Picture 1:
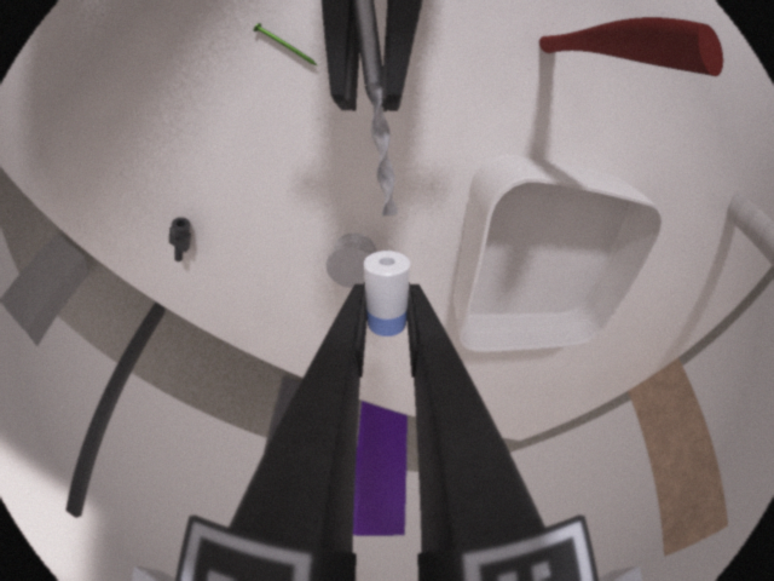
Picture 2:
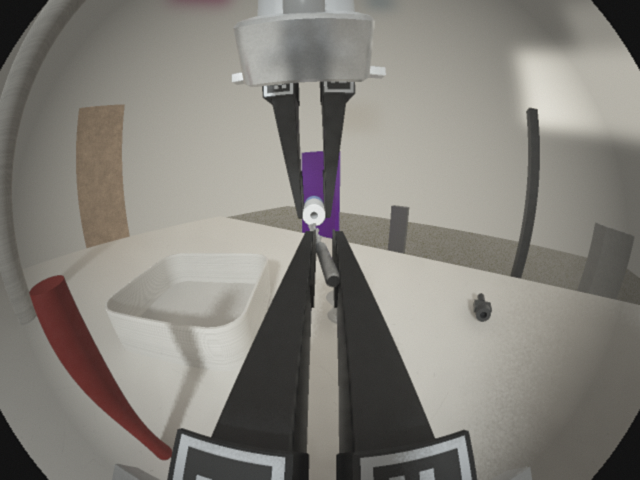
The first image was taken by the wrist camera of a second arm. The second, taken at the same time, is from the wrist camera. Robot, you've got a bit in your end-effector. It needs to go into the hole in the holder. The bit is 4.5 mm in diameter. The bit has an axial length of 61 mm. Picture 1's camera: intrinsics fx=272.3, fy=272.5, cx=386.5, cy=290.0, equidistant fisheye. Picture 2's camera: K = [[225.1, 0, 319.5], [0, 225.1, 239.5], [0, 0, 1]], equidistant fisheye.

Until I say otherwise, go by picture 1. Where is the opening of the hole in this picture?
(386, 261)

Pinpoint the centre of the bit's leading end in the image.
(390, 214)

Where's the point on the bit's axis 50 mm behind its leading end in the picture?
(365, 18)

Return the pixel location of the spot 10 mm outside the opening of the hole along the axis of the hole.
(386, 229)

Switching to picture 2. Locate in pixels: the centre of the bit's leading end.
(312, 225)

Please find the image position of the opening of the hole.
(314, 215)

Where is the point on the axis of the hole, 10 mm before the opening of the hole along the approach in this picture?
(314, 220)

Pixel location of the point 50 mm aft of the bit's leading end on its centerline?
(327, 265)

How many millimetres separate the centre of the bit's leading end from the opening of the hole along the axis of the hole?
13.9 mm

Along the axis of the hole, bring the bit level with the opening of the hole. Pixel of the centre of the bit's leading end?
(312, 217)

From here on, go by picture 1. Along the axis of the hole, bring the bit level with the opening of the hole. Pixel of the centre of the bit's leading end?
(389, 259)

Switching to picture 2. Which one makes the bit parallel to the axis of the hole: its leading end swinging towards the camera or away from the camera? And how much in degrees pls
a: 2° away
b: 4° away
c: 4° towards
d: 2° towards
c

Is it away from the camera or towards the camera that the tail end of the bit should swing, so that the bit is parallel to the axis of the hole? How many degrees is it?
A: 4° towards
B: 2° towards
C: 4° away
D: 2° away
C

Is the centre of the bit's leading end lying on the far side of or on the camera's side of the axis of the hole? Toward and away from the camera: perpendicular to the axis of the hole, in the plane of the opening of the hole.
far side

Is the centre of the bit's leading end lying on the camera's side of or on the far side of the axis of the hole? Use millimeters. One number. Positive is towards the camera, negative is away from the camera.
-1.2

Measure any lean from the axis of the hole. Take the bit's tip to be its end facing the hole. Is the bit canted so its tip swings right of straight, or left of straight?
Left

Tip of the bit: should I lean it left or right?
Right.

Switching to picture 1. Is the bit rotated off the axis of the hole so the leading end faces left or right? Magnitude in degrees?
right, 6°
